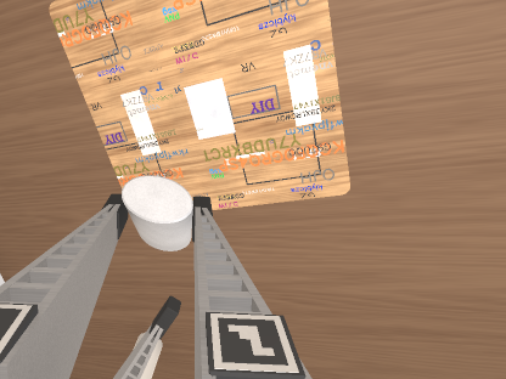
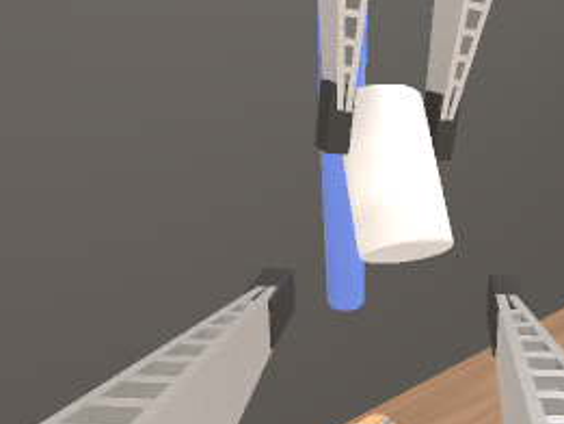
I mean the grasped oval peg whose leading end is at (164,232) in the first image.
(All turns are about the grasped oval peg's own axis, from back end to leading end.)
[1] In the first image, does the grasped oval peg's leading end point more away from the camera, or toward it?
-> away
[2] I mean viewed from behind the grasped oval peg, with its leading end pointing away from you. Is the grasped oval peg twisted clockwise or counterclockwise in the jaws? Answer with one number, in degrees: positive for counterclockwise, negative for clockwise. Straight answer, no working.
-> -15
